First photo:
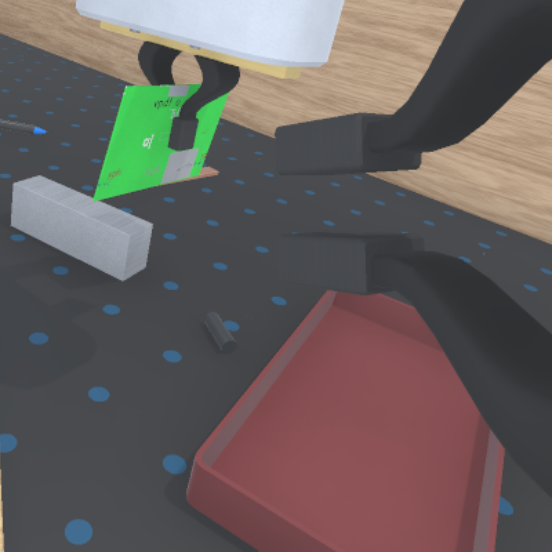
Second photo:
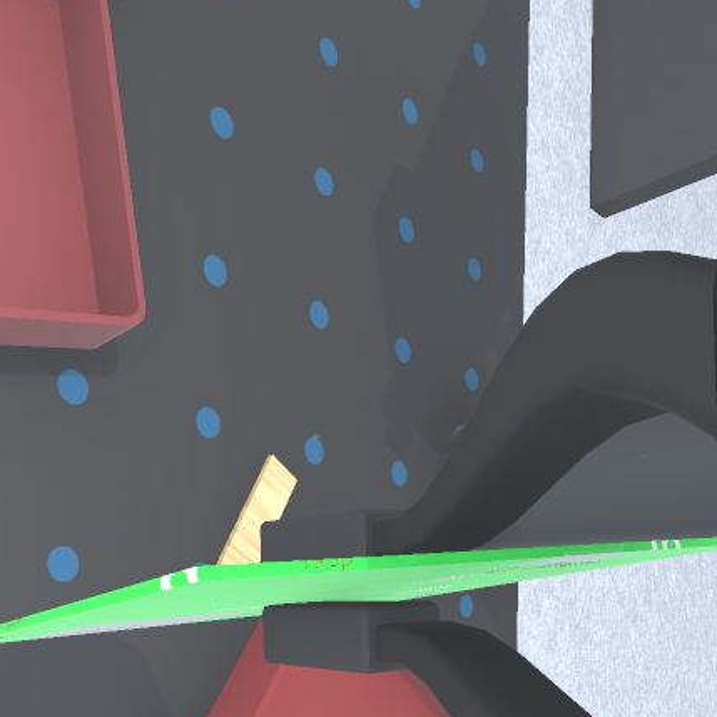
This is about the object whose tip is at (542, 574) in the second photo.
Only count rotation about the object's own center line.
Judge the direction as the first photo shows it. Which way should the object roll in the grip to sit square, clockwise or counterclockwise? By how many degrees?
Counterclockwise, 7.8°
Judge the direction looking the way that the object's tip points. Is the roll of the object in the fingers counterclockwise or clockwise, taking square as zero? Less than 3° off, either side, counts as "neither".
Counterclockwise
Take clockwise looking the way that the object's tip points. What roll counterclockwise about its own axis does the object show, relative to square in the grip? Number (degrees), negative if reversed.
7.8
